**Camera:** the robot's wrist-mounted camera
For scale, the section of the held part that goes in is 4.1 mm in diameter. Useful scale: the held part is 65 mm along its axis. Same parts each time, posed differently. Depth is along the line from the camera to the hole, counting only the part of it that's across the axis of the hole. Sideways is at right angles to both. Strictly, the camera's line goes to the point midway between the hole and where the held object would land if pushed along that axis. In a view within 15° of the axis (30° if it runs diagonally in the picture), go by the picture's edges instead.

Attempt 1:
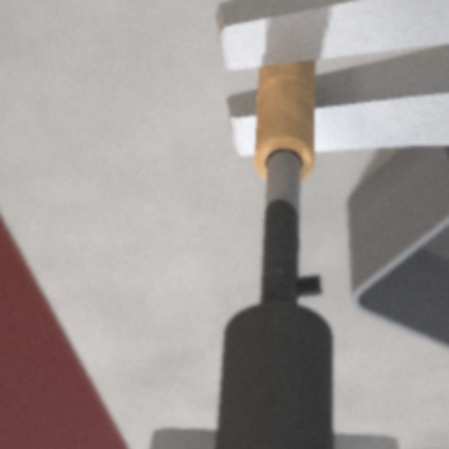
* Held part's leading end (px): [284, 164]
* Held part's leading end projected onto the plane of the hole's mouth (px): [284, 163]

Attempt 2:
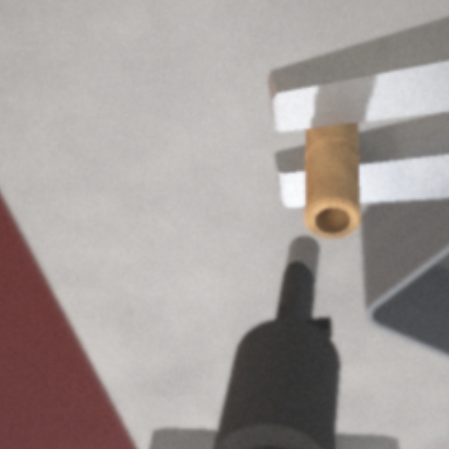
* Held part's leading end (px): [304, 248]
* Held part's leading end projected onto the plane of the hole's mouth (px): [304, 229]

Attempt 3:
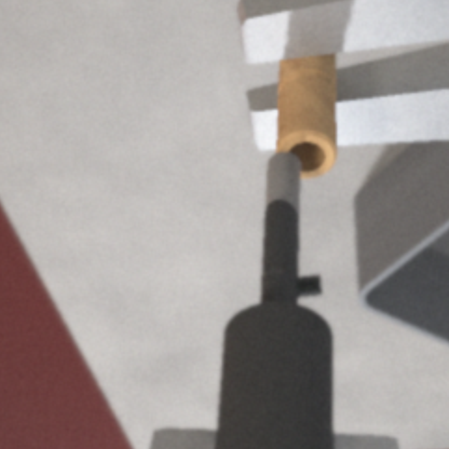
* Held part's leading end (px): [284, 164]
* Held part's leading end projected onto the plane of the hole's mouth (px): [284, 163]

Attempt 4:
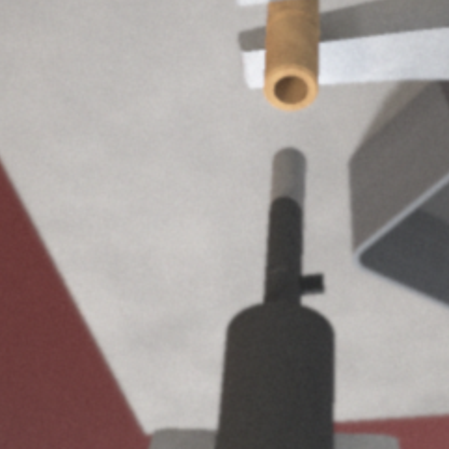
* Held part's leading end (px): [289, 159]
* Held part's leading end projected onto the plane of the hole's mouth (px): [292, 69]

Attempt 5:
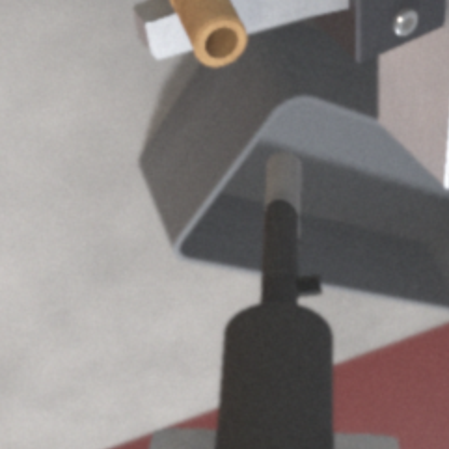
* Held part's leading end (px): [284, 164]
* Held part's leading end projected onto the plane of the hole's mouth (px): [226, 50]

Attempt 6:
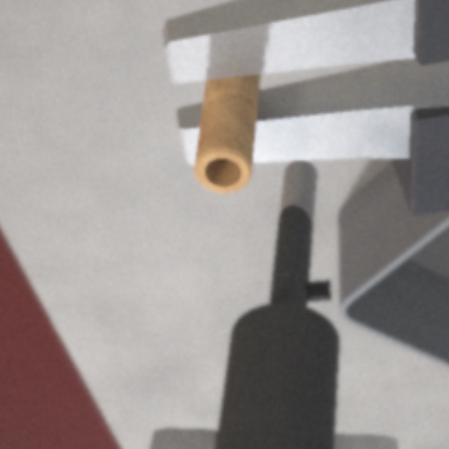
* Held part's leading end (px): [300, 172]
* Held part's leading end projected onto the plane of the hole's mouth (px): [301, 155]

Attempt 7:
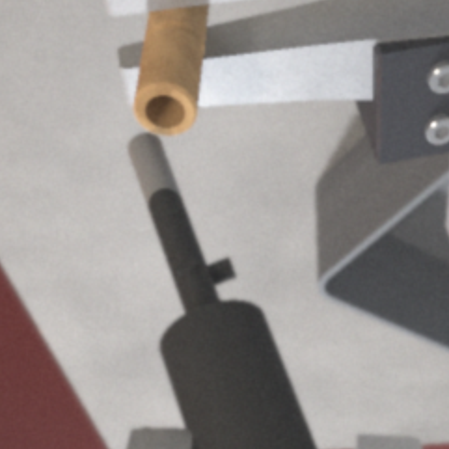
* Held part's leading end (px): [143, 144]
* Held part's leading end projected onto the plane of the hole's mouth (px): [145, 133]

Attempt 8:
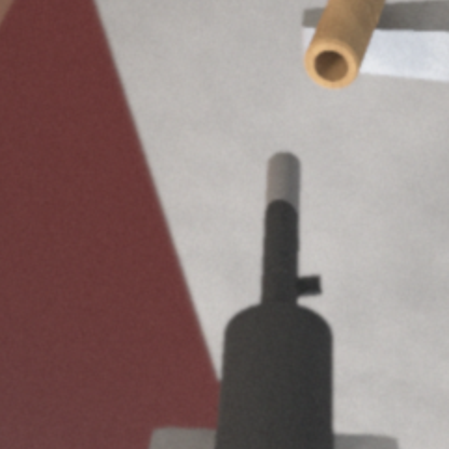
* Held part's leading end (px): [284, 164]
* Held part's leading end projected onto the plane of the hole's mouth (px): [321, 73]
